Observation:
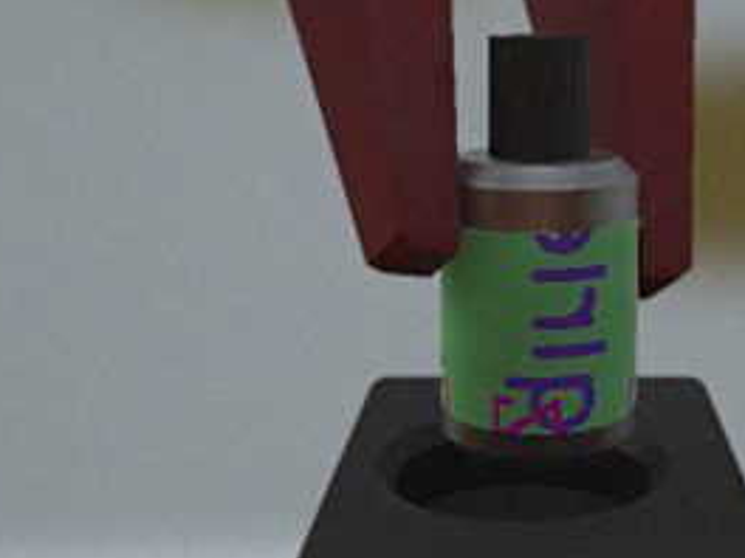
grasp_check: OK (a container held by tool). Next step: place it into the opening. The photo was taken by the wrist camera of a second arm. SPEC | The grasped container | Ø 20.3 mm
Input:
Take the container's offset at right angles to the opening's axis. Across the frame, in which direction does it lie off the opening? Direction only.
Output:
right

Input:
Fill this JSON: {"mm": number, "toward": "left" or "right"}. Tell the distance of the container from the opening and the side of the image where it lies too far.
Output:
{"mm": 1.7, "toward": "right"}

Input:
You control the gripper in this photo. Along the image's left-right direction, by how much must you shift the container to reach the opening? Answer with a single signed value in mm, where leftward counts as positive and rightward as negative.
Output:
+1.7 mm
